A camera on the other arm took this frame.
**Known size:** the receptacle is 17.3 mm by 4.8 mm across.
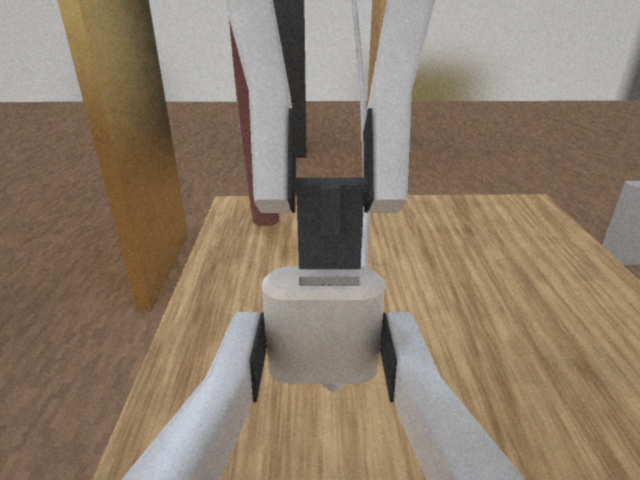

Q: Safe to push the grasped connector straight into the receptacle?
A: Yes. It's lined up and straight, so guide it straight in.
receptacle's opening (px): [329, 280]
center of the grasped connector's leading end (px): [329, 265]
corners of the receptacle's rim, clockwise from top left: [299, 276], [359, 276], [360, 285], [298, 285]
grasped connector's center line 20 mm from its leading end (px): [330, 199]
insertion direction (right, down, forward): [0.00, 0.87, 0.49]
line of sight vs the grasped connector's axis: 58.3°
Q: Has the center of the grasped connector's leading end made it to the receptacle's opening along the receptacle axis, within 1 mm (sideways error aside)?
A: no
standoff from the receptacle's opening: 5 mm
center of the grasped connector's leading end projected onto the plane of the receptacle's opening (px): [329, 280]
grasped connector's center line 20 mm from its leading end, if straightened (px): [330, 199]
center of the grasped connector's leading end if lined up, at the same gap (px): [329, 265]
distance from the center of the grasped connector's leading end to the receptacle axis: 0 mm
